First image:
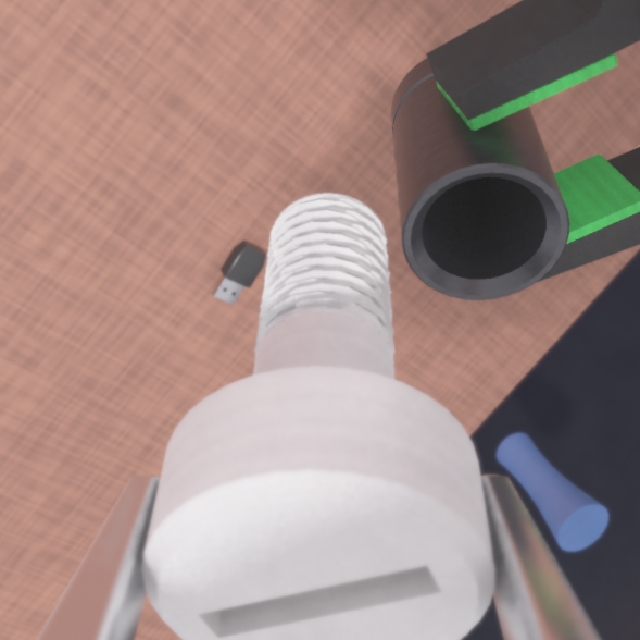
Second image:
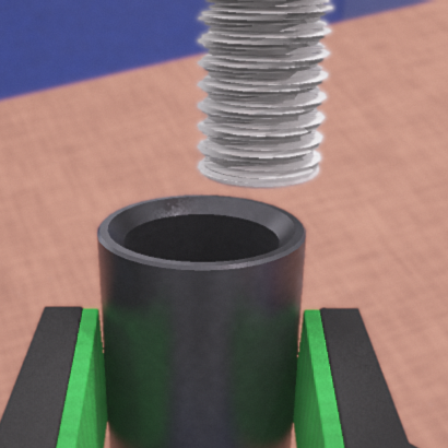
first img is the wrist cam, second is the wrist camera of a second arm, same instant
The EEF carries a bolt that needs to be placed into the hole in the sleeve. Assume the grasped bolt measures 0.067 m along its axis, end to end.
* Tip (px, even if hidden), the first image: [328, 240]
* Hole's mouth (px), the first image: [485, 237]
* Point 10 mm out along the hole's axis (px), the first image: [493, 273]
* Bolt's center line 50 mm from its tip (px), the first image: [321, 476]
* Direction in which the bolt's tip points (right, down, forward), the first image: [0.03, -0.60, 0.80]
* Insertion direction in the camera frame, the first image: [0.03, -0.60, 0.80]
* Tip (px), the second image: [258, 171]
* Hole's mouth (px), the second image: [201, 225]
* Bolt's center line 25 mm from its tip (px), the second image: [264, 3]
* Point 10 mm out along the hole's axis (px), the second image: [201, 151]
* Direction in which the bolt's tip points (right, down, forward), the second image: [0.00, 0.89, 0.46]
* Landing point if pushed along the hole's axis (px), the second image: [258, 172]
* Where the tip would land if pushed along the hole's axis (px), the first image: [328, 239]
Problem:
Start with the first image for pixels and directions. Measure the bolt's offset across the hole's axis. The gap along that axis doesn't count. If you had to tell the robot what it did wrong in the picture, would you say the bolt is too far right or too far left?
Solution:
I'd say it's too far left.
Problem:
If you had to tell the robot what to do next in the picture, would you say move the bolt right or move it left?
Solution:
I'd say move it right.
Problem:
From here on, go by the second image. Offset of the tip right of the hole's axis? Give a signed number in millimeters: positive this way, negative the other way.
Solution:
8.0
